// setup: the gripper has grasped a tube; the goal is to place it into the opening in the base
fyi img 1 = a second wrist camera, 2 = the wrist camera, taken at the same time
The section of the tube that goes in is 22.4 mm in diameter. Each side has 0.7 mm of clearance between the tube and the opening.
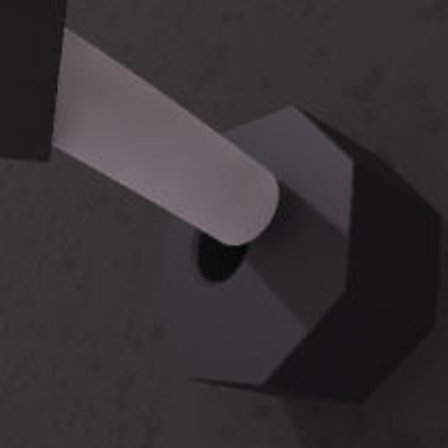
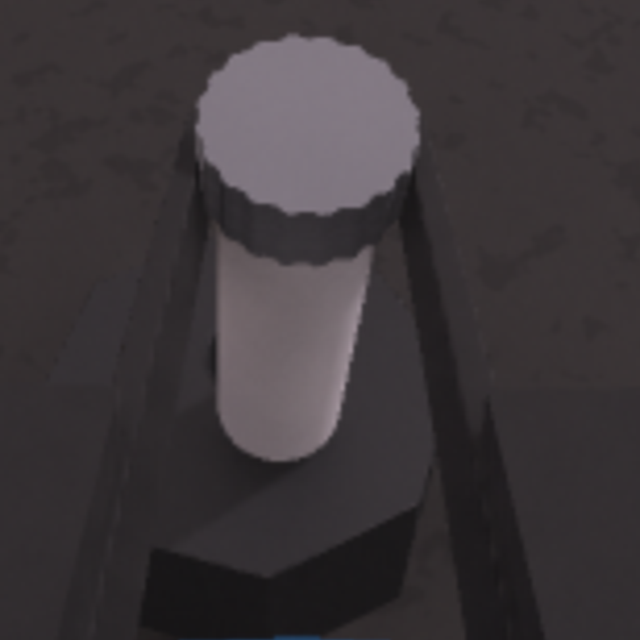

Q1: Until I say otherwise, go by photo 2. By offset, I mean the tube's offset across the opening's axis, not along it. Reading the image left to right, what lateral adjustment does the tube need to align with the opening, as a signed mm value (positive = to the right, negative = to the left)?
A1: -2 mm
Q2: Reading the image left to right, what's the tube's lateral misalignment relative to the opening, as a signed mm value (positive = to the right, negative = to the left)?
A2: +2 mm
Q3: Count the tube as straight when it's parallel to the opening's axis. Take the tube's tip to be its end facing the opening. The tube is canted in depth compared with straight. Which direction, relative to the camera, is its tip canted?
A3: Away from the camera
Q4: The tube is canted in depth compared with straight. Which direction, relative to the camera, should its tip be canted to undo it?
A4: Toward the camera
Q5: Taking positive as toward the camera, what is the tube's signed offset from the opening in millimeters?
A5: +16 mm
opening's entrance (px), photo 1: [219, 240]
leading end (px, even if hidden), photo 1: [246, 207]
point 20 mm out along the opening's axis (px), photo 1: [163, 220]
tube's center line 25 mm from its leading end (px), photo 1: [182, 165]
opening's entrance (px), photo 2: [268, 351]
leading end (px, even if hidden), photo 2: [278, 407]
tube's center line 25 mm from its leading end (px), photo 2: [284, 347]
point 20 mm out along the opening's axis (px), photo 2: [269, 287]
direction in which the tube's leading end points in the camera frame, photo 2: [-0.08, 0.58, 0.81]
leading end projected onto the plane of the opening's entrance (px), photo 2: [278, 419]
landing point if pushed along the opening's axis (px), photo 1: [257, 212]
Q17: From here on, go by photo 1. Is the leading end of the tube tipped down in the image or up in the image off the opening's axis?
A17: down
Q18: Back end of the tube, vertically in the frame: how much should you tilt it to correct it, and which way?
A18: 8°, down
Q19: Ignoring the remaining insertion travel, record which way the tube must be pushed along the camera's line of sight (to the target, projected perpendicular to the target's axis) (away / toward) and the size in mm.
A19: Away, 11 mm
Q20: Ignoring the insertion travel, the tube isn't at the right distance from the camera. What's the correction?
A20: Move it farther from the camera.
